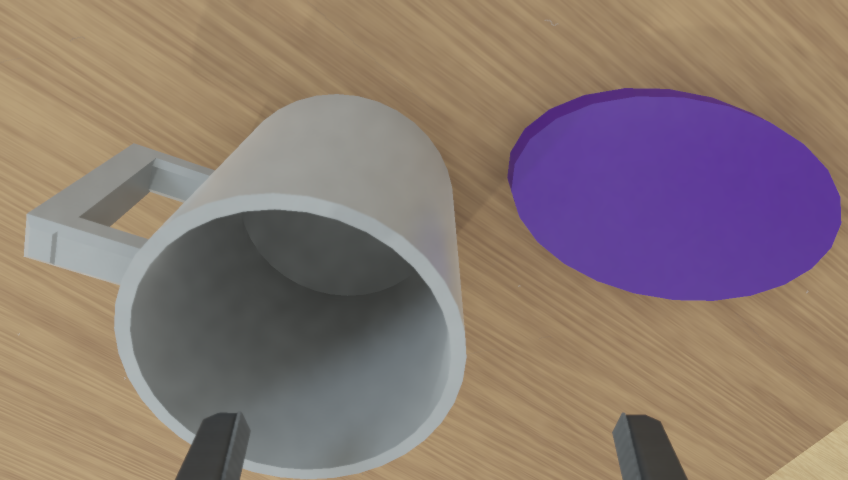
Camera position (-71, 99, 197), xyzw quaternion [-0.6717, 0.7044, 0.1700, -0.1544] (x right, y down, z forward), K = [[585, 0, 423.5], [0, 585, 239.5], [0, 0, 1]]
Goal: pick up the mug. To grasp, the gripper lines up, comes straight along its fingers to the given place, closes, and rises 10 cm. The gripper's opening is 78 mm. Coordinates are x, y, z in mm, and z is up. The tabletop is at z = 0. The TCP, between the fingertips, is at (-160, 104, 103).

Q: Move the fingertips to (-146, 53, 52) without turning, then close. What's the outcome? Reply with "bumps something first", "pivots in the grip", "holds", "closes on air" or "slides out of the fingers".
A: bumps something first

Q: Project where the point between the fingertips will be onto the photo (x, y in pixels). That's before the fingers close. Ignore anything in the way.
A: (611, 243)

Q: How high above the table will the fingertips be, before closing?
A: 52 mm

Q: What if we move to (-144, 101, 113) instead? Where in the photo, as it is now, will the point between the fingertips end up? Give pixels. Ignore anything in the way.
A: (440, 392)

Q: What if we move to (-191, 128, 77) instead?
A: (347, 439)
